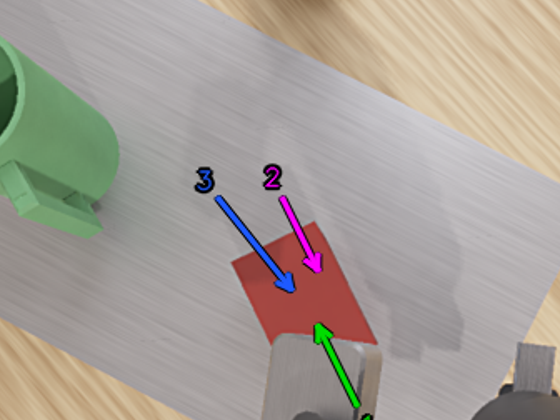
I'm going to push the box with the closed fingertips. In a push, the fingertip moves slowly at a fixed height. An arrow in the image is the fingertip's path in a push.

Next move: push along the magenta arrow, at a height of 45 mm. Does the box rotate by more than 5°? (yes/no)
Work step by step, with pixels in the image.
The push goes from [282, 198] to [317, 269].
In the image, it goes mostly down.
The center of mass is at [309, 305]. Projected to the push's height, it's at [305, 304].
The push's line passes right of the center of mass.
Pushing down, right of the center of mass, turns it clockwise.
Answer: yes
